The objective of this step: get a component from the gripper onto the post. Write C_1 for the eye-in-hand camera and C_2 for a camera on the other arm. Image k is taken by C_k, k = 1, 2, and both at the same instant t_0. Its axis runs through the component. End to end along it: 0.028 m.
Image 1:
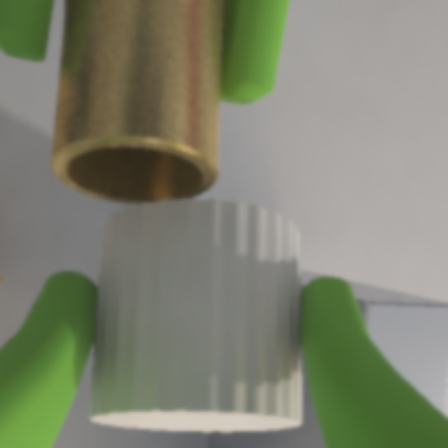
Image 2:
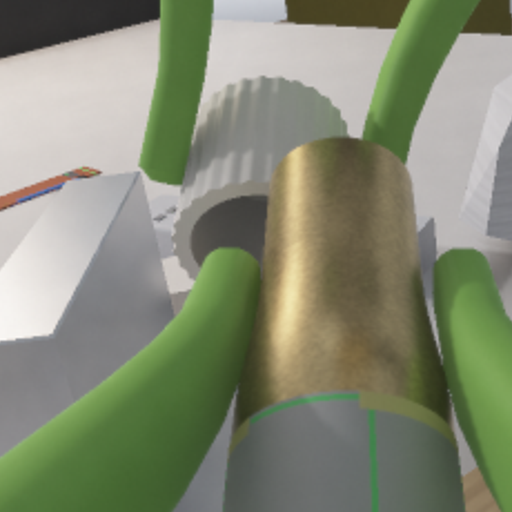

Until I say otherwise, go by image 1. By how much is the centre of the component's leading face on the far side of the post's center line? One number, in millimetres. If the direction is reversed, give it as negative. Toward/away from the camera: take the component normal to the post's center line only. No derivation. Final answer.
+16.6
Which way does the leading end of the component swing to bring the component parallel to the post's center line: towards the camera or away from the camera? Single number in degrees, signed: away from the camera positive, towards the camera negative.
0.0
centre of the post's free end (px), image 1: [135, 175]
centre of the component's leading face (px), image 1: [201, 234]
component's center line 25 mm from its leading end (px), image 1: [196, 403]
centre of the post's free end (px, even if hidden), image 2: [341, 191]
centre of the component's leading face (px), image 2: [262, 247]
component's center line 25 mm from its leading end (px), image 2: [271, 150]
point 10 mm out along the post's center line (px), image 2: [340, 149]
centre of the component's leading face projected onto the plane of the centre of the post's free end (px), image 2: [261, 256]
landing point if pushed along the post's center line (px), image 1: [201, 222]
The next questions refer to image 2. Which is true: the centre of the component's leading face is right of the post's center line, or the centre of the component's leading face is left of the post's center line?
left
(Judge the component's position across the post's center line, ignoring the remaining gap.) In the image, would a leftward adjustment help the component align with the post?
No
